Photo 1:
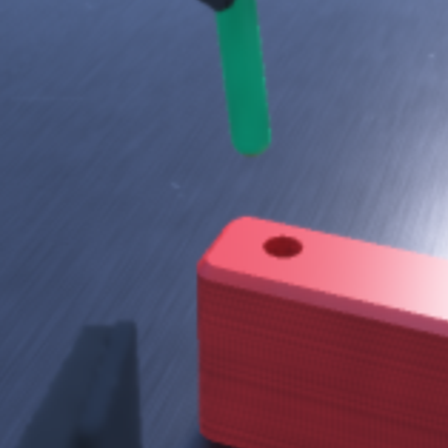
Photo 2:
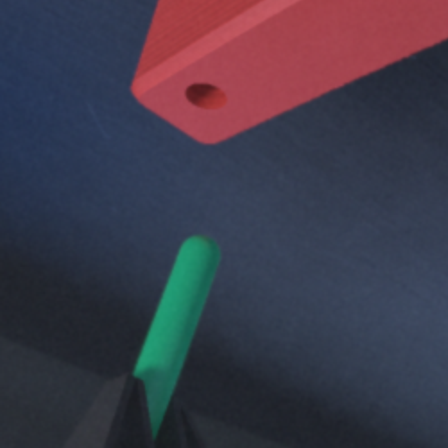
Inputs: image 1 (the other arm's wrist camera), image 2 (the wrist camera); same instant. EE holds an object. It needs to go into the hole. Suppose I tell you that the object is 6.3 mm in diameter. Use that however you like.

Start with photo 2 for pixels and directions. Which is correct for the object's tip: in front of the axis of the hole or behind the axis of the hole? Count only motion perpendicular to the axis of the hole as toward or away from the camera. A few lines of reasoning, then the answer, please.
Photo 2: leading end at (206, 237), hole at (206, 96)
Photo 1: leading end at (253, 154), hole at (283, 246)
Let g be the gap along the axis, d the offset away from photo 2's camera, and s the offset to the right in photo 2
s ≈ 5.1 mm
In photo 2 it looks 21.2 mm out along the axis: 0.8 g + 0.6 d - 0.02 s = 21.2
In photo 1 it looks -5.1 mm across the axis (right is positive): -0.96 d + 0.27 s = -5.1
Solving: g = 21.6 mm, d = 6.7 mm
Answer: Behind

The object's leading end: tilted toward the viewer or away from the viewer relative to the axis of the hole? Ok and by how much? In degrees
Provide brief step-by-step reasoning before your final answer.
If it were straight, the object would be seen about 64° from end-on
It's seen about 69° from end-on
Its rear end leans 69 - 64 = 5° away from the viewer, so its leading end points toward the viewer
Answer: Toward, 5°
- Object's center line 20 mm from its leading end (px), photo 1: (238, 32)
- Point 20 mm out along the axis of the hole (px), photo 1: (286, 144)
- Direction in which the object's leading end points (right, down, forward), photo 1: [0.10, 0.89, 0.44]
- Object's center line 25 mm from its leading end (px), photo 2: (151, 387)
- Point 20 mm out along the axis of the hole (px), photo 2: (180, 201)
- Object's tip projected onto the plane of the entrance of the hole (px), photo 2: (230, 126)
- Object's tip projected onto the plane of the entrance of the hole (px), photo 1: (251, 268)

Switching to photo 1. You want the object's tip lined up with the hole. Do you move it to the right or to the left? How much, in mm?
Right, 5.2 mm

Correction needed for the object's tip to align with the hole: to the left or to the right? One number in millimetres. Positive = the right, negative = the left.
5.2
